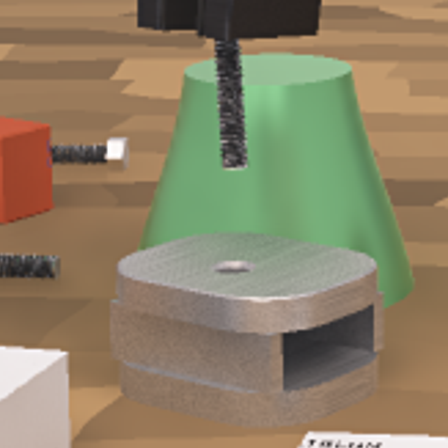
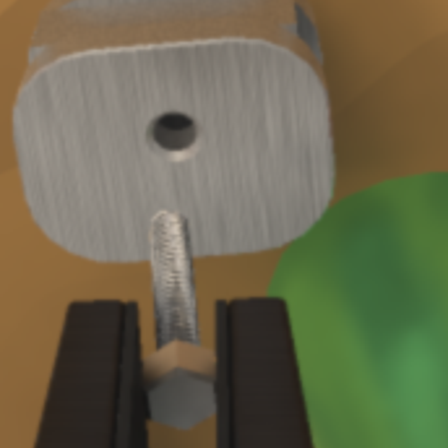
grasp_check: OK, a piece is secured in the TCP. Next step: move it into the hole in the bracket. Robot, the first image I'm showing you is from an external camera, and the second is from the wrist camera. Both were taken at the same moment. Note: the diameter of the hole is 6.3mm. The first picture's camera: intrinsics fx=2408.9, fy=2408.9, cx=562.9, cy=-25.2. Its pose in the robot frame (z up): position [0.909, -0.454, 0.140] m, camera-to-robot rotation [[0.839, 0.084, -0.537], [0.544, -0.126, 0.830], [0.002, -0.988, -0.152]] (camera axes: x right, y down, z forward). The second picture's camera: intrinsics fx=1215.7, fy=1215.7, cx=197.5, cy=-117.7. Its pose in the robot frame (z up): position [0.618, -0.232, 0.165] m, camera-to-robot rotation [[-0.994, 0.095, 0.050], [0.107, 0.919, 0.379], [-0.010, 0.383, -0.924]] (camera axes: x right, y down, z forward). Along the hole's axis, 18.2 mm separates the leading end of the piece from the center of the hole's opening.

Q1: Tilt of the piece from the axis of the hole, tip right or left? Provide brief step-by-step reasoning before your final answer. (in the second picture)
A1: Tip at (169, 225)
20 mm back along its center line: (178, 344)
If it were straight, that would be at (163, 342)
The difference has a component of 14.7 px right
At about 9.11 px/mm, that's 14.7 / 9.11 = 1.6 mm
Its back end leans asin(1.6 / 20) = 5° that way, so its tip points left
Final answer: left
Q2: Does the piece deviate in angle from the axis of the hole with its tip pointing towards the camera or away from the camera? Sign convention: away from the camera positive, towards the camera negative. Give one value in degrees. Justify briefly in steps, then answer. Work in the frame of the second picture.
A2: If it were straight, the piece would be seen about 38° from end-on
It's seen about 39° from end-on
Its back end leans 39 - 38 = 1° away from the camera, so its tip points towards the camera
Final answer: -1
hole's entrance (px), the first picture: (233, 267)
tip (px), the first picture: (235, 167)
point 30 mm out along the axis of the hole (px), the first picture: (229, 102)
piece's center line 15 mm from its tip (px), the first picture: (229, 83)
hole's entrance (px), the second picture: (174, 136)
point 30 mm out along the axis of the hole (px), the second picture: (167, 285)
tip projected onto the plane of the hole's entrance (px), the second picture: (173, 140)
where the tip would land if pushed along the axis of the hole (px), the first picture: (236, 266)
